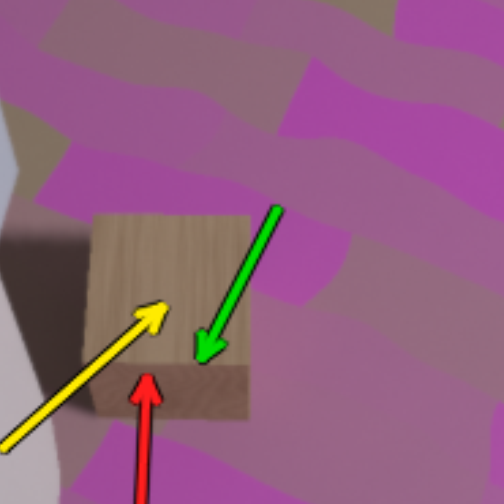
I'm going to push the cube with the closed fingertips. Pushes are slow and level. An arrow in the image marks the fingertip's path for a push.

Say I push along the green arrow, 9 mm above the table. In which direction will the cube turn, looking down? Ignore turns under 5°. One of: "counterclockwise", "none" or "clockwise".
clockwise
